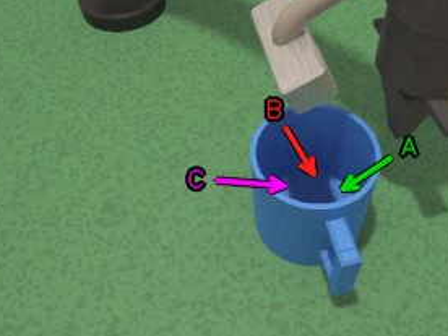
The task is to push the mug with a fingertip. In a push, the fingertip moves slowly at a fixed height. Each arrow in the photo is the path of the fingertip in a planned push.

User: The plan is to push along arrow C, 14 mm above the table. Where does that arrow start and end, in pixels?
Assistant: From (217, 180) to (284, 185)

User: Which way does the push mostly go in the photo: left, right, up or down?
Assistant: right

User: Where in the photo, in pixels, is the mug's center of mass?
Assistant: (313, 197)

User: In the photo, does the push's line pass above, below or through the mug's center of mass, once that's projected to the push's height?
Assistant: Above it

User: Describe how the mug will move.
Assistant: It slides, and turns clockwise by about 10° (seen from above).
